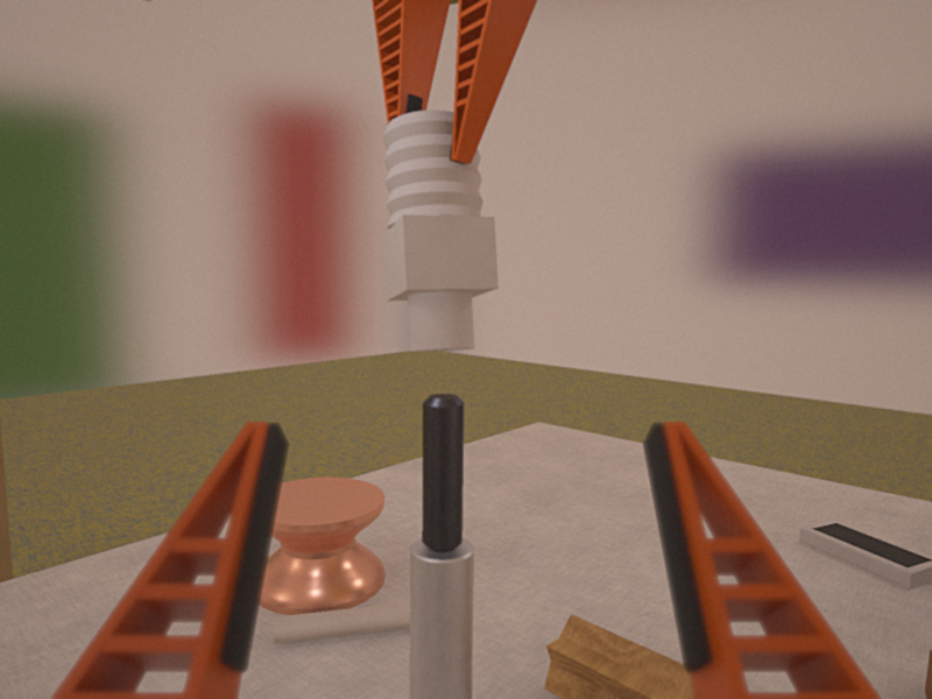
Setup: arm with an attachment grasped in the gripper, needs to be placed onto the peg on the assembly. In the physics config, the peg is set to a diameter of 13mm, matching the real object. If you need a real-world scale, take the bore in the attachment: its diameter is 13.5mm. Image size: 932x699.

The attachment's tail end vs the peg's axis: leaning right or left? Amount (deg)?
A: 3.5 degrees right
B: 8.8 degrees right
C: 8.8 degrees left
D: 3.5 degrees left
D
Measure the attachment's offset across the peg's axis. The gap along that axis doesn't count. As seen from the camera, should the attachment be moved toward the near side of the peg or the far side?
near
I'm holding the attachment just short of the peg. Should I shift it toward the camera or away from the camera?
I should shift it toward the camera.
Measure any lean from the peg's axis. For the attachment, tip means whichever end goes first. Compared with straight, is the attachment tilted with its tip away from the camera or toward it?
It's tilted with its tip toward the camera.
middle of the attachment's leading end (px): [442, 350]
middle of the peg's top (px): [443, 396]
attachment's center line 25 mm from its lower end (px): [439, 280]
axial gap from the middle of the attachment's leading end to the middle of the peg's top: 10 mm
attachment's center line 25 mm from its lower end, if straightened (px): [443, 279]
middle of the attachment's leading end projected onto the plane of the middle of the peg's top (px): [442, 378]
